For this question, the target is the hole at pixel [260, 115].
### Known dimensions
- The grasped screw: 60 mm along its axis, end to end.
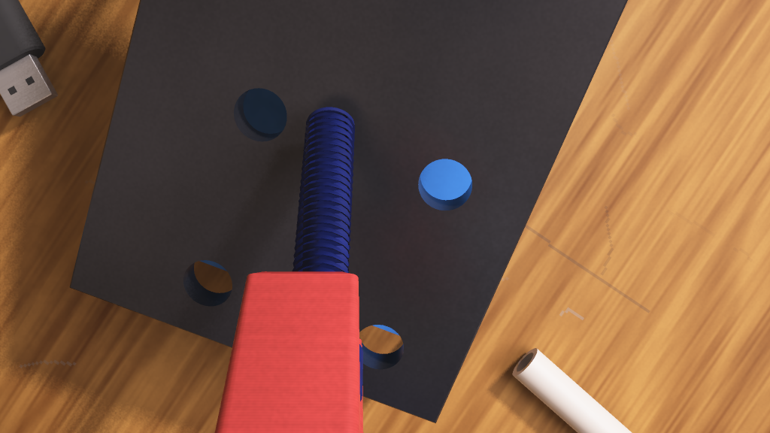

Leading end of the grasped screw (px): [330, 123]
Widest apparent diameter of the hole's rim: 55 px
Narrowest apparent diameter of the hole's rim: 51 px
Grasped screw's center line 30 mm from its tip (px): [322, 243]
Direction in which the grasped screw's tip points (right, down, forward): [0.00, -0.79, 0.62]
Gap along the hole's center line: 3.8 mm
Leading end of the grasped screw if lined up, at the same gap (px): [255, 118]
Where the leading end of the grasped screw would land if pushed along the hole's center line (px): [333, 119]
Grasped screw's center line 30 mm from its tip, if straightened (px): [301, 161]

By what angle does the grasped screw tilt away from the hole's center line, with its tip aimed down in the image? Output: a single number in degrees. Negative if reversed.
-33

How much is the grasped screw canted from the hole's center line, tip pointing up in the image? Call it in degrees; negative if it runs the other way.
+33

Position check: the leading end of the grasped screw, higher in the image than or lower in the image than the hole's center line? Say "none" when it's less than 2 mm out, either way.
none

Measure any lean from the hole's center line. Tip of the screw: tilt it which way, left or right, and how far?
4° to the right

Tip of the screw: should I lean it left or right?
Right.
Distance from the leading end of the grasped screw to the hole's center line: 15.4 mm
